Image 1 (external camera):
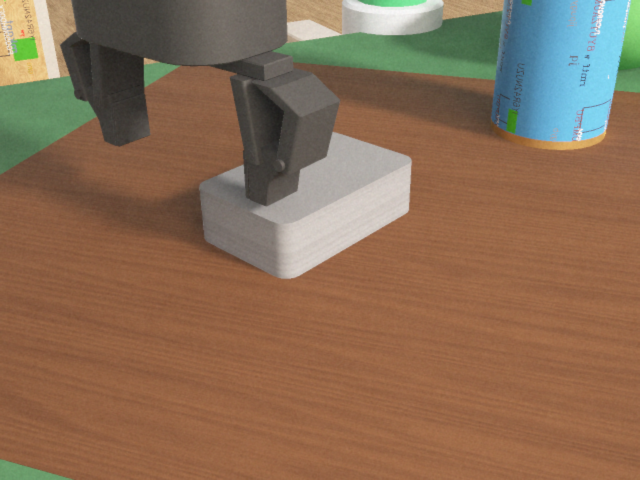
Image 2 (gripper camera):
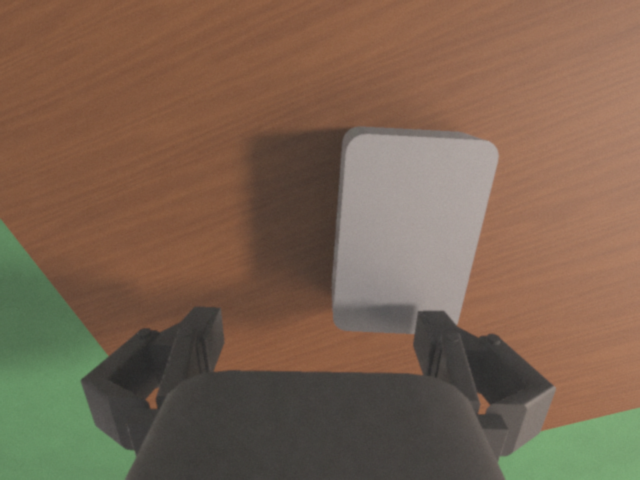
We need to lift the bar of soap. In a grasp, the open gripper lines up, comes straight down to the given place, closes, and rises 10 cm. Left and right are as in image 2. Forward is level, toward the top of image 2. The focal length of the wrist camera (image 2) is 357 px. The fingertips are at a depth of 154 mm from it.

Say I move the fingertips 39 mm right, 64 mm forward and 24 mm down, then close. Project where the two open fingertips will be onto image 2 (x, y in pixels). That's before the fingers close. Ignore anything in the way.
(313, 165) and (510, 168)

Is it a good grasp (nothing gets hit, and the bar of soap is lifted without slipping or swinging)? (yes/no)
yes

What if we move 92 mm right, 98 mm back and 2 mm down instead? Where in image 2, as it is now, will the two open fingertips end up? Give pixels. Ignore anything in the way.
(411, 471) and (563, 474)

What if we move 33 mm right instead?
(299, 325) and (491, 328)

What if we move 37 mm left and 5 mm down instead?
(143, 317) and (328, 320)

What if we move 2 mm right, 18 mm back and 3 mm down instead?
(233, 352) and (412, 355)

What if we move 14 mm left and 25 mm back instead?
(199, 369) and (379, 372)

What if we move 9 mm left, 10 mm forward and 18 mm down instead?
(211, 284) and (389, 287)
